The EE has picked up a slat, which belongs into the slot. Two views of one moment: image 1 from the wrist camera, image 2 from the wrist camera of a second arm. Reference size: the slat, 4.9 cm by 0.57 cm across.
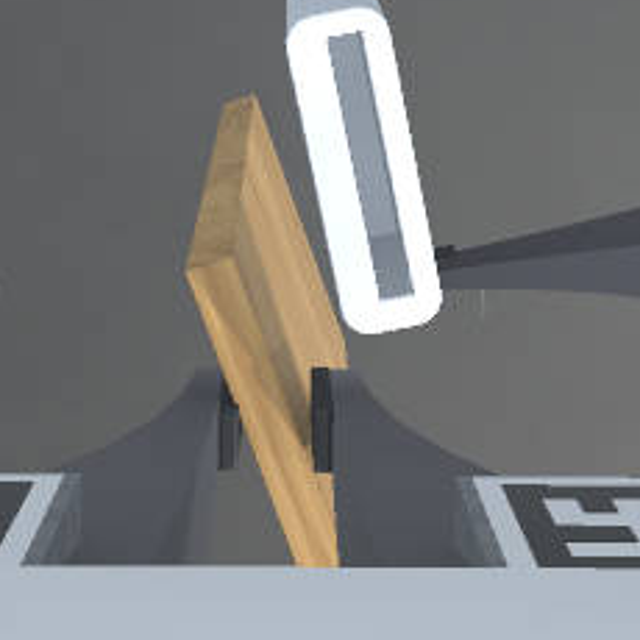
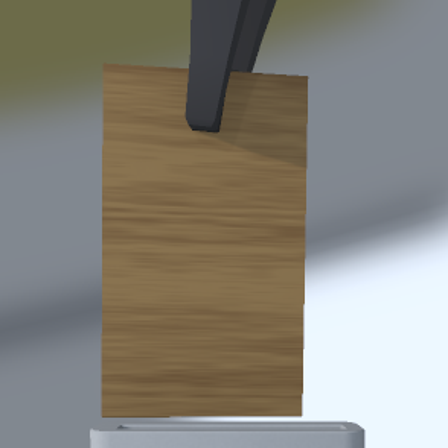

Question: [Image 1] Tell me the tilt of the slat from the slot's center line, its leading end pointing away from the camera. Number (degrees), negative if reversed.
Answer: 1
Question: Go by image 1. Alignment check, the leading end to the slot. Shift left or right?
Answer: Right
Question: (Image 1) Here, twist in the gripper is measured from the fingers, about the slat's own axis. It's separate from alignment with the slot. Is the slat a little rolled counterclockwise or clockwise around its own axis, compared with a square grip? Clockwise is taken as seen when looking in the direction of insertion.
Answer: Counterclockwise
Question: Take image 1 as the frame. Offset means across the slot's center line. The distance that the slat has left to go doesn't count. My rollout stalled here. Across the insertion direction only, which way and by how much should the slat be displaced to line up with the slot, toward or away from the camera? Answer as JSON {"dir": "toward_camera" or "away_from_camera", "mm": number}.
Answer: {"dir": "toward_camera", "mm": 8.9}
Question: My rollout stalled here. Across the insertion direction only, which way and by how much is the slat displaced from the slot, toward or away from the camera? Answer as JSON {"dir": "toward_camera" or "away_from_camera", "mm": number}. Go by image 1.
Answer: {"dir": "away_from_camera", "mm": 8.9}
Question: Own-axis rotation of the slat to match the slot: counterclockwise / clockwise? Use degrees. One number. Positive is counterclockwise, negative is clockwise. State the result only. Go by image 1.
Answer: -8
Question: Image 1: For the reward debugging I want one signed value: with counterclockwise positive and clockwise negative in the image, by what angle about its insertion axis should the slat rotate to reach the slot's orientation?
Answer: -8°
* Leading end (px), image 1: (285, 225)
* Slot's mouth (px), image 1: (370, 168)
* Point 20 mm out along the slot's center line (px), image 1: (377, 203)
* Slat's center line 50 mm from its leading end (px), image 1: (283, 339)
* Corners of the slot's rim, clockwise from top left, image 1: (325, 37), (360, 30), (413, 294), (379, 300)
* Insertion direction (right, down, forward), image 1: [-0.01, -0.16, 0.99]
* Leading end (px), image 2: (202, 415)
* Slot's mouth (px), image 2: (231, 426)
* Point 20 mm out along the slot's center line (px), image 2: (231, 337)
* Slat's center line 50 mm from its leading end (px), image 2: (204, 212)
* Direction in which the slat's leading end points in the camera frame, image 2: [-0.01, 1.00, 0.04]
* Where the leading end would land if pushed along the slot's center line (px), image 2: (202, 417)
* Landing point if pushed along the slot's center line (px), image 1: (285, 224)
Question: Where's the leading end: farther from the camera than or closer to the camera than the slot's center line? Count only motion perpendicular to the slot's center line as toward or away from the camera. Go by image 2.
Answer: Farther
